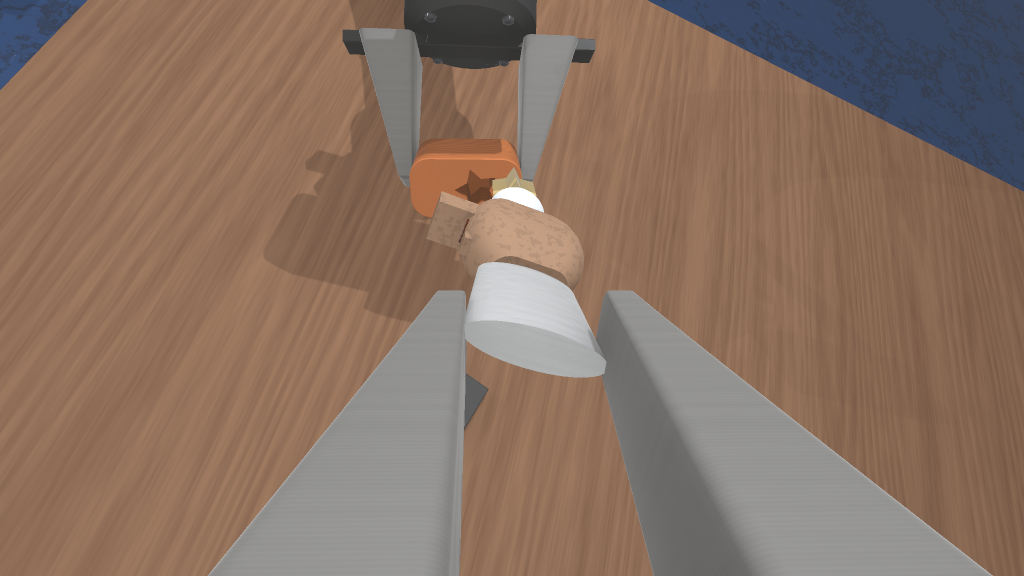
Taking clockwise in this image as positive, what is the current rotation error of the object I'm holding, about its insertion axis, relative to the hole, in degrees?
+21°

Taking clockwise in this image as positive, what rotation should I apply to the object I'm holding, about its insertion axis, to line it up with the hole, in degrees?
-21°

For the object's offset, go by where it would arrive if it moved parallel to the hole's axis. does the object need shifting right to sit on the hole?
no

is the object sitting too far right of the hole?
yes

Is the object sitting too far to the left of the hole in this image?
No

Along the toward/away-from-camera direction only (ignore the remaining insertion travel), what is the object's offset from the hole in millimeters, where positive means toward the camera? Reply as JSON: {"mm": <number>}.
{"mm": 11}

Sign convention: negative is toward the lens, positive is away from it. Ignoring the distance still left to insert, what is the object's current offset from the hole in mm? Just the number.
-11
